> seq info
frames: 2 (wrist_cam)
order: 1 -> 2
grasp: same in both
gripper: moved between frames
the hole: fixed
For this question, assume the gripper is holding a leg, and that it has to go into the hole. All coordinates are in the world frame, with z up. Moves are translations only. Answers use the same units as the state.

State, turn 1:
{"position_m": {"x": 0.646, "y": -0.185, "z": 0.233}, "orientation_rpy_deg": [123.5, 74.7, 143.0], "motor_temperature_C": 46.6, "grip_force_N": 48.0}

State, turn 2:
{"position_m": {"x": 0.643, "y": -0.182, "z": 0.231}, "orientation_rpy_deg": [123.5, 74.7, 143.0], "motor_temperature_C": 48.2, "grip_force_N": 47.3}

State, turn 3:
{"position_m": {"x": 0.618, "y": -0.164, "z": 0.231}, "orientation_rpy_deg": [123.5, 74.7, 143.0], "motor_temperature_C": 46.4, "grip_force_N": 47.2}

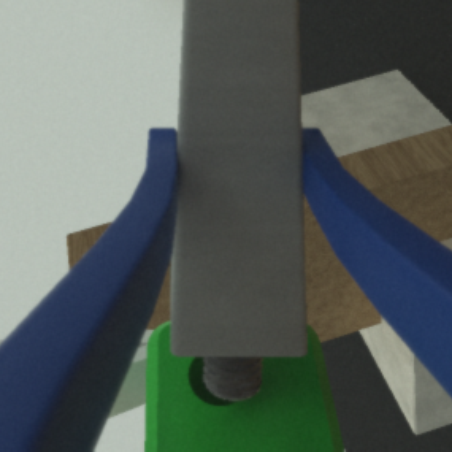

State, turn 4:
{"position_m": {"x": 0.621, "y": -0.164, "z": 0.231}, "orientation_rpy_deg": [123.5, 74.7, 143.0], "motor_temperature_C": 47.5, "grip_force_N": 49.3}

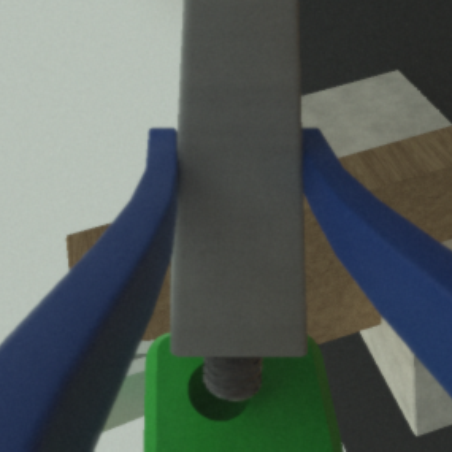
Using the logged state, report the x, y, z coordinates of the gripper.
{"x": 0.621, "y": -0.164, "z": 0.231}
